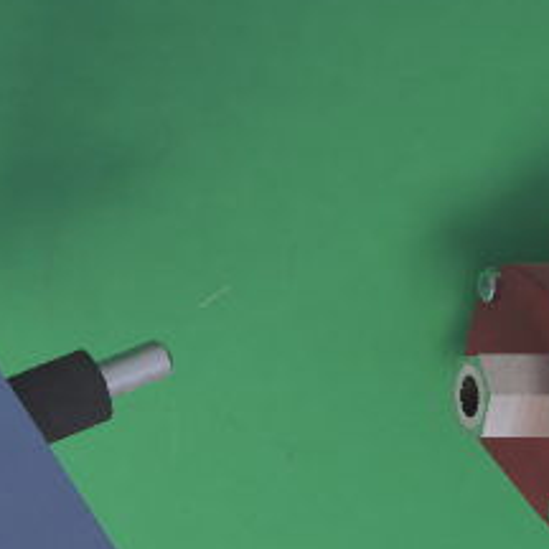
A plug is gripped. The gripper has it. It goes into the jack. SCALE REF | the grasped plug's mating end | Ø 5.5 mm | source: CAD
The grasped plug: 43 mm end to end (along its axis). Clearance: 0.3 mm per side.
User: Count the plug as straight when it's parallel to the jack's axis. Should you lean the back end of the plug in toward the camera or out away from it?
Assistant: away
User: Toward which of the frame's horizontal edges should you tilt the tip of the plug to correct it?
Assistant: Toward the bottom edge
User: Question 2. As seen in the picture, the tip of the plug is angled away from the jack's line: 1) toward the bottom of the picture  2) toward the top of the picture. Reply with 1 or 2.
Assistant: 2
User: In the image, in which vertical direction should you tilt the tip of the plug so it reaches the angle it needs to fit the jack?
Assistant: Down
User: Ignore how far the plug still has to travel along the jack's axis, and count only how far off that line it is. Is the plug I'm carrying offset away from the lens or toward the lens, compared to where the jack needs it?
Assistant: It's offset toward the lens.
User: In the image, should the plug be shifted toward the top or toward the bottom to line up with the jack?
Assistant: Toward the bottom
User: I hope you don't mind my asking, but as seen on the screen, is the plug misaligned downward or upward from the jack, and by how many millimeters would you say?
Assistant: Upward, 5.7 mm
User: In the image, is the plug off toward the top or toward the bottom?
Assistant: Top
